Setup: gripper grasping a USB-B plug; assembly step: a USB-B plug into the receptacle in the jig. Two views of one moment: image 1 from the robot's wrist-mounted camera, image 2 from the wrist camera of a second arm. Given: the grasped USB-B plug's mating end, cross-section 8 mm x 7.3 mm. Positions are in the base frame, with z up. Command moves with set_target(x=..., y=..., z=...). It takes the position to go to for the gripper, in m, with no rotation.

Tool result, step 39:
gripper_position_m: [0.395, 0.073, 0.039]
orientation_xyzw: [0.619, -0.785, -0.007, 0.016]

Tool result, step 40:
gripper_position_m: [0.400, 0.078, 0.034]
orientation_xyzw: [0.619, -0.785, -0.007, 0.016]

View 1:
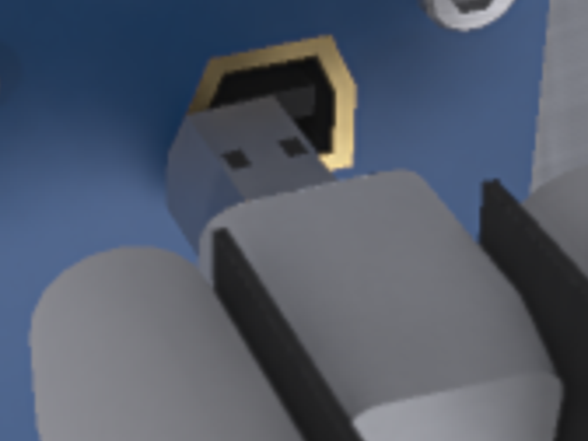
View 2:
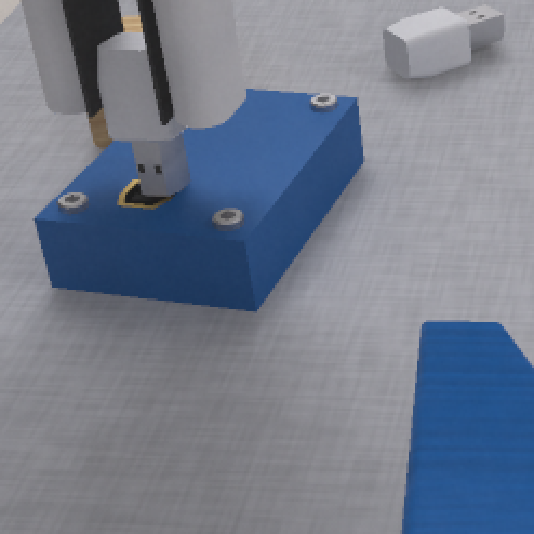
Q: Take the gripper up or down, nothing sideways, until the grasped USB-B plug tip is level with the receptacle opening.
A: set_target(x=0.400, y=0.078, z=0.033)
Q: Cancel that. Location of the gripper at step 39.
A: [0.395, 0.073, 0.039]
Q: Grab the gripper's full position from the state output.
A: [0.400, 0.078, 0.034]
